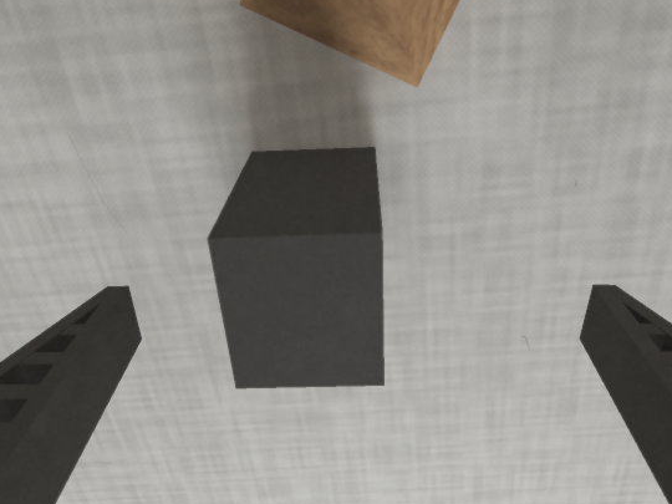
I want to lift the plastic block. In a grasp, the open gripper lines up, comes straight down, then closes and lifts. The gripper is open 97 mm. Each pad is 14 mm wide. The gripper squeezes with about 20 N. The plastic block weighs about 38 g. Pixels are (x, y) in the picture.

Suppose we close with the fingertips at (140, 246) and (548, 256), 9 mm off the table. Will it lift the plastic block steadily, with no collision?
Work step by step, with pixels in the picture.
Way in: clear.
The fingers overlap it by 36 mm from their tips.
Width at the pads: 29 mm
Once gripped, the pads press on it head-on.
Weight: about 38 g
Center of mass: (311, 257), 5 mm horizontally from the middle of where it's gripped
The pads can hold that.
Answer: Yes.
